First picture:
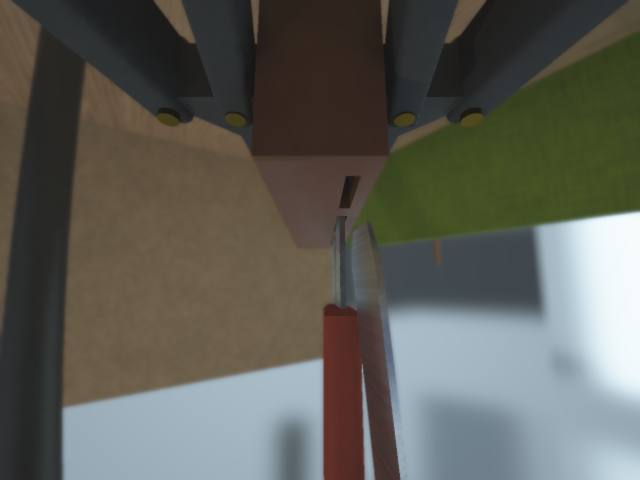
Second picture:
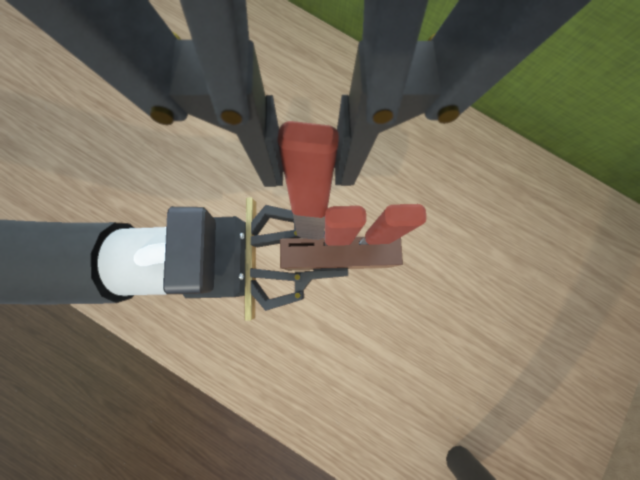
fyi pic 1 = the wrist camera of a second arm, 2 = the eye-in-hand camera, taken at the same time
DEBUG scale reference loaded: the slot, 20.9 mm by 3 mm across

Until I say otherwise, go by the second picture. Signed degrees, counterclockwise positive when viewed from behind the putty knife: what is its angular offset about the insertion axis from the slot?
-8
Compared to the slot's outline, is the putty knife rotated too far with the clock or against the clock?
with
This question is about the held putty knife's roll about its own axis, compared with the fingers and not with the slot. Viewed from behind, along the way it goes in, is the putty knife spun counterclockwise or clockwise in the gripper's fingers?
clockwise
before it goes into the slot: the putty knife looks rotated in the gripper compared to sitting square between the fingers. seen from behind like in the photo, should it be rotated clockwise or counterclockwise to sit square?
counterclockwise
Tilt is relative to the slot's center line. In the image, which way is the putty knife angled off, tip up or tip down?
Tip down
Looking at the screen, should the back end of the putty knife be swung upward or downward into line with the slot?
downward
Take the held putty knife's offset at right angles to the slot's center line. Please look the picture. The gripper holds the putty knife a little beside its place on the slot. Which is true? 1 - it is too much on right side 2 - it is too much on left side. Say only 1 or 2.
1
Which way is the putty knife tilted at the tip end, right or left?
Left
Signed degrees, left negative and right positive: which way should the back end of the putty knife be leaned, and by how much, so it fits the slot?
-2°
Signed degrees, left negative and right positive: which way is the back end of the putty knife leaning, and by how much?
+2°
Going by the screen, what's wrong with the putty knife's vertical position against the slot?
It's high
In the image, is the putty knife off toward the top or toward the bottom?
Top
